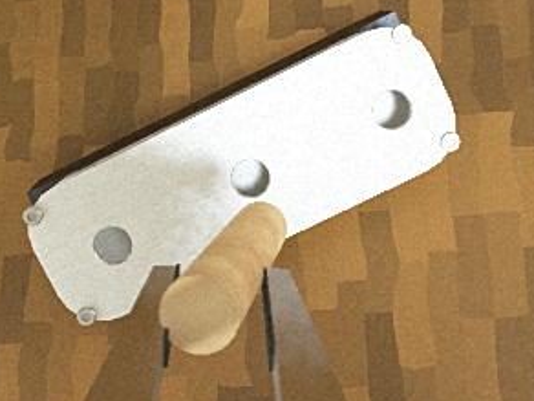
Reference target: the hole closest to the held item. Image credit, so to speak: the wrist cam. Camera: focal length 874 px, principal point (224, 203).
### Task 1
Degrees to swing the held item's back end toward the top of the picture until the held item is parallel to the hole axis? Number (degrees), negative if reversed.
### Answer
0
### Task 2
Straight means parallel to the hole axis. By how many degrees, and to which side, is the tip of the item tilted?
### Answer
10° to the right
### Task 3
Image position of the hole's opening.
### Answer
(250, 178)
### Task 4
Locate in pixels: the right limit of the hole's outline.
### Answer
(270, 178)
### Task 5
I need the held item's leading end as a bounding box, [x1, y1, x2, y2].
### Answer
[234, 201, 287, 254]
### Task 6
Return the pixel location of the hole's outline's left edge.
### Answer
(231, 178)
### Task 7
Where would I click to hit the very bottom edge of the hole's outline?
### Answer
(250, 197)
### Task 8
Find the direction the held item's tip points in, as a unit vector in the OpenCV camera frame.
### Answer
[0.17, -0.16, 0.97]
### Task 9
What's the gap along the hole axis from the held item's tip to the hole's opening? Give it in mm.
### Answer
Hard to tell from nearly end-on: probably 69 to 99 mm. A side view would help.
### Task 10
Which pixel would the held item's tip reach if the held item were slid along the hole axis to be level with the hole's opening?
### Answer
(250, 176)
